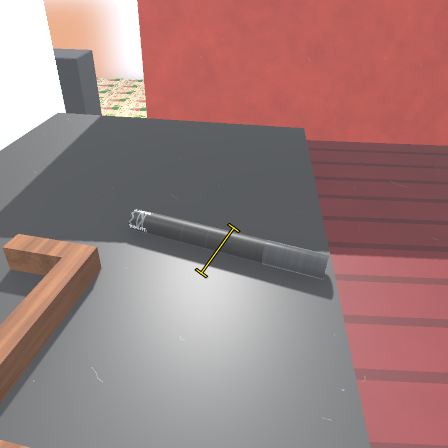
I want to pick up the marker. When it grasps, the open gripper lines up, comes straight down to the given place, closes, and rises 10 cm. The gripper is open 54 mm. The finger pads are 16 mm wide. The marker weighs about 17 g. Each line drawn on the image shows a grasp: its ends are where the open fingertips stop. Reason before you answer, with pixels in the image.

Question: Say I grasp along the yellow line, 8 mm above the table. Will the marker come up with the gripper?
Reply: Open fingertips: (201, 273) and (233, 227)
Way in: clear.
The fingers overlap it by 8 mm from their tips.
Width at the pads: 15 mm
Once gripped, the pads press on it about 5° from head-on.
Weight: about 17 g
Center of mass: (223, 241), 0 mm horizontally from the middle of where it's gripped
The pads can hold that.
Answer: Yes.
